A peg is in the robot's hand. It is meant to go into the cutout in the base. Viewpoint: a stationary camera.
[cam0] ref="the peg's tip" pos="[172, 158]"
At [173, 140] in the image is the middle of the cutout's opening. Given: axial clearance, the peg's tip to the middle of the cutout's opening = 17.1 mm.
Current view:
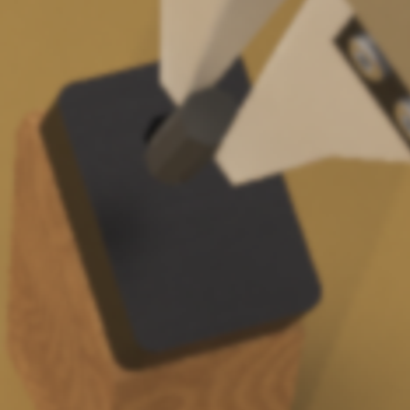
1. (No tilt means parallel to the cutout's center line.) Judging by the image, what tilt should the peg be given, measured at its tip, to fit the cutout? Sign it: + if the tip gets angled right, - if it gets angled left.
-5°

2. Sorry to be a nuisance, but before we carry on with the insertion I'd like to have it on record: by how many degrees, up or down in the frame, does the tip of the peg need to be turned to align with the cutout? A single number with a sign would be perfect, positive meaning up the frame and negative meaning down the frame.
-6°

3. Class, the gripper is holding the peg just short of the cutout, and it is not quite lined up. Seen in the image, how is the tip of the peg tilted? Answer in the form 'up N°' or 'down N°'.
up 6°

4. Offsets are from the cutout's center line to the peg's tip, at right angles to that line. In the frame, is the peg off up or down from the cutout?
down

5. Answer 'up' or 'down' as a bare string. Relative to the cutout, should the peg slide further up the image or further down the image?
up
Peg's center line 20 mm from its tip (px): [196, 131]
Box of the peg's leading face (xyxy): [145, 131, 199, 184]
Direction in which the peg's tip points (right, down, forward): [-0.05, 0.14, 0.99]
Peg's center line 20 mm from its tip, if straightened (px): [208, 116]
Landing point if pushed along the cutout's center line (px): [144, 190]
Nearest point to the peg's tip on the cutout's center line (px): [202, 106]
